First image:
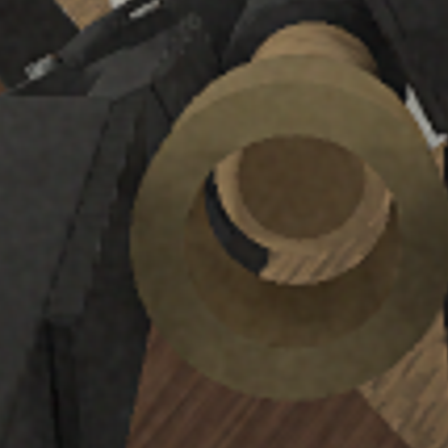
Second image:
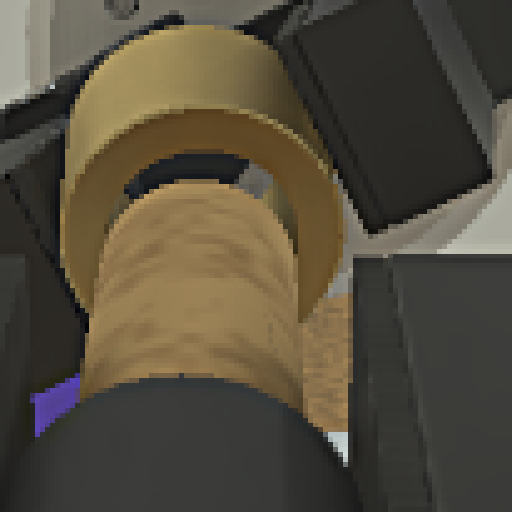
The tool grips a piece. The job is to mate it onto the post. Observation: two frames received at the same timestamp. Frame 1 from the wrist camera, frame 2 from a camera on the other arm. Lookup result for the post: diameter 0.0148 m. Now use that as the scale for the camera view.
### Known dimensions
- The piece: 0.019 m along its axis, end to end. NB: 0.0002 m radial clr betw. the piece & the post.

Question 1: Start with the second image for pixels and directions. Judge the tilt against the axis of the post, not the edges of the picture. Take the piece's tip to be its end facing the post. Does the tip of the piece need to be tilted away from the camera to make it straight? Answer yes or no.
no
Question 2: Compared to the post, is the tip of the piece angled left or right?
Right.
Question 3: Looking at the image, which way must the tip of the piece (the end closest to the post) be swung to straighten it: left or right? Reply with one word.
left
